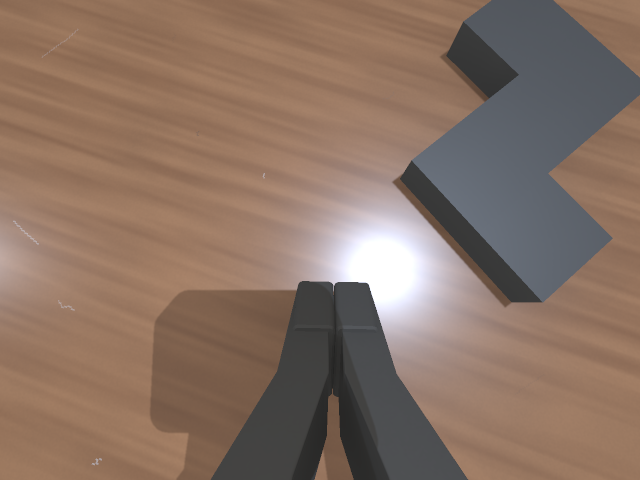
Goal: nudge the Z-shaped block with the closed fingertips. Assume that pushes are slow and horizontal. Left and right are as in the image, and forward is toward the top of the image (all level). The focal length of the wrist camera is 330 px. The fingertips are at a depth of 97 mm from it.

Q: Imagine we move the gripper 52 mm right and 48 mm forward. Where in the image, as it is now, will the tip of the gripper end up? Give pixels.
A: [492, 161]

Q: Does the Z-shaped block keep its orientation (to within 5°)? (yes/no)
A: yes

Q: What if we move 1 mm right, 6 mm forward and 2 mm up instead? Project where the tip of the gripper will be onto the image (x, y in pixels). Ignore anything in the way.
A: [334, 293]

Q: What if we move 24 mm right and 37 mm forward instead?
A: [408, 193]

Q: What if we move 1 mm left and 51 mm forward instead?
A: [326, 152]

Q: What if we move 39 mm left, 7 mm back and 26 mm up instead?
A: [153, 352]

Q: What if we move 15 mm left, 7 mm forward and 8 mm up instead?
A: [279, 291]
